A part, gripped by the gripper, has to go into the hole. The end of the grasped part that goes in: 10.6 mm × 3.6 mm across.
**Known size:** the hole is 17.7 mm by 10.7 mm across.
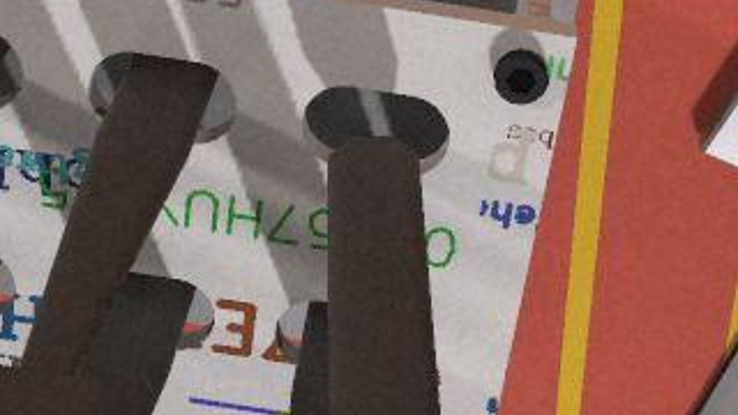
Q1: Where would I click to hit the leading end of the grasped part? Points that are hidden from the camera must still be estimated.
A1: (372, 143)

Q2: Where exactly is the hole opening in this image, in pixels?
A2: (375, 132)

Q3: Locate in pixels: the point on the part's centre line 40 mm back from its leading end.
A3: (382, 356)

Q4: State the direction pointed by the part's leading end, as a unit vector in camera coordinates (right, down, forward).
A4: [-0.04, -0.60, 0.80]

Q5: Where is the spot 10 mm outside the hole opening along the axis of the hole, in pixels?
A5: (369, 169)

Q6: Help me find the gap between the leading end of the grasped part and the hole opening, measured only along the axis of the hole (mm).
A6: 3 mm

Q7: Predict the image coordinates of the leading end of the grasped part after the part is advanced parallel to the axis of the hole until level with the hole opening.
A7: (374, 134)

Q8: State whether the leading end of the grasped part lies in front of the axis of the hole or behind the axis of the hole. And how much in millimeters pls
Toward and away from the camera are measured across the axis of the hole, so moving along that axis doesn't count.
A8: 0 mm

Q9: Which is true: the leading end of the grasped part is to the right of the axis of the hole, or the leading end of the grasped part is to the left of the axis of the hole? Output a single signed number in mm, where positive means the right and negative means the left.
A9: 0

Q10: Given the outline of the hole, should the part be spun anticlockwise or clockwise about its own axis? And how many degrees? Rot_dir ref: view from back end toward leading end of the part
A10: clockwise, 7°

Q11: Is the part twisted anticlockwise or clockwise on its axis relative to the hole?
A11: anticlockwise

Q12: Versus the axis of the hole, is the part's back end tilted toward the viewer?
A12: no

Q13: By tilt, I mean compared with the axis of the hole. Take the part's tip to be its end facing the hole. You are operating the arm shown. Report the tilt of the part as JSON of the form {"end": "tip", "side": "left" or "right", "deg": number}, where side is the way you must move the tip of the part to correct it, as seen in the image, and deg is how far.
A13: {"end": "tip", "side": "right", "deg": 6}

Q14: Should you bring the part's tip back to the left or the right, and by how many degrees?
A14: The right, 6°
